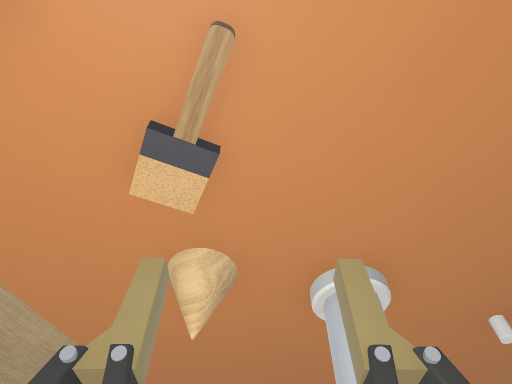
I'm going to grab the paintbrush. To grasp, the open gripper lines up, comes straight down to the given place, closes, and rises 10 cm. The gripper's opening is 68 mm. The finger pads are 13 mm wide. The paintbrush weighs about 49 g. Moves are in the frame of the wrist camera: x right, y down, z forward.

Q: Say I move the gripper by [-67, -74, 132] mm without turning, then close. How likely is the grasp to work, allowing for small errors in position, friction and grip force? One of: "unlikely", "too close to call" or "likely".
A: likely

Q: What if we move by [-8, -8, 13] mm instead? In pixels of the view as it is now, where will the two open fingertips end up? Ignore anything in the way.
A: [156, 243] and [309, 244]

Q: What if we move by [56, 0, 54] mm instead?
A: [291, 247] and [411, 247]

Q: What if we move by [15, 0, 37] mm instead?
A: [215, 252] and [347, 253]

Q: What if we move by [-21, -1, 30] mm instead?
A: [141, 253] and [278, 254]

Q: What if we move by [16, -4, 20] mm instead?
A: [214, 251] and [360, 252]

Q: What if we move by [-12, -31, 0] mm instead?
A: [139, 191] and [306, 192]
